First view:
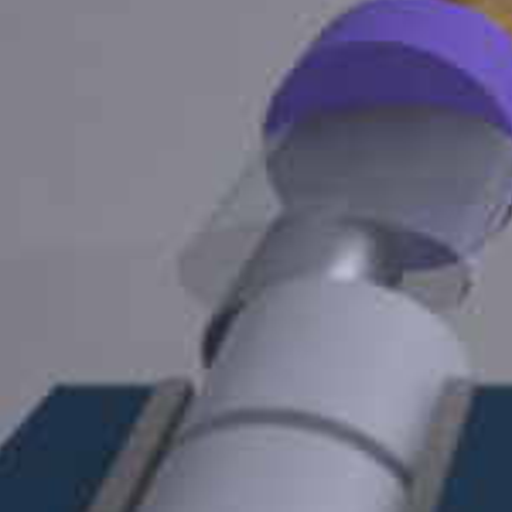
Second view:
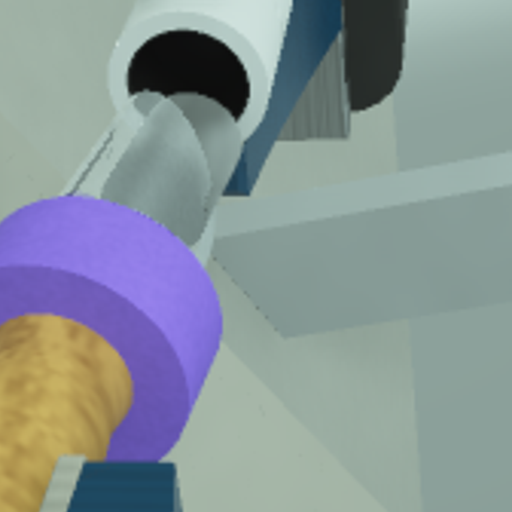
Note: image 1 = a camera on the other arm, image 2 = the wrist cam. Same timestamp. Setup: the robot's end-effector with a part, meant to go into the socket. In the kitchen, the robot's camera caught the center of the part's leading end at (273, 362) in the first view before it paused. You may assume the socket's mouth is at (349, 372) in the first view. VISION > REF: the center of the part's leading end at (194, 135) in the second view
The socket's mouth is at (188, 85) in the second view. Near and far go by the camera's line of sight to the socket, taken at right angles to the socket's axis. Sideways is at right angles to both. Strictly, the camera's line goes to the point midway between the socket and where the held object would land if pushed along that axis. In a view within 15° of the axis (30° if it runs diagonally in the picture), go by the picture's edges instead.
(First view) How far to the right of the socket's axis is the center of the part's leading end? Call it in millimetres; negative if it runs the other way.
-4.7

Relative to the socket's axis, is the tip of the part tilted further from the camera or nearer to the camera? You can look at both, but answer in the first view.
nearer

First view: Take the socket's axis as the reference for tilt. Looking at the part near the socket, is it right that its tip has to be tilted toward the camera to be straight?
No

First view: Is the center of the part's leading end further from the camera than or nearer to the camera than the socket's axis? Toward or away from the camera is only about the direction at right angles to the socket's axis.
further

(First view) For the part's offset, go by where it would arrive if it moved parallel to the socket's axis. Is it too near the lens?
No

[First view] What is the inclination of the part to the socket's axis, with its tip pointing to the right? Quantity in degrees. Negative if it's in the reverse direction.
-3

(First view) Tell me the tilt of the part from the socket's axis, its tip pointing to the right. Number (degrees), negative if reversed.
-3
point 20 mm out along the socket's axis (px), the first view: (422, 190)
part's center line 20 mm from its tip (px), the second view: (130, 248)
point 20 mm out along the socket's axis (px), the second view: (149, 195)
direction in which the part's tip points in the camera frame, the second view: [0.20, -0.51, 0.84]
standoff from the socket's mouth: 0.7 mm
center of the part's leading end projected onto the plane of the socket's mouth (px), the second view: (196, 131)
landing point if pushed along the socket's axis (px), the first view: (270, 370)

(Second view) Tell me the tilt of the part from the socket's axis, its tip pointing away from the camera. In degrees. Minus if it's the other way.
-3

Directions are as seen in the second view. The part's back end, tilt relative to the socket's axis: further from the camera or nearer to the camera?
further
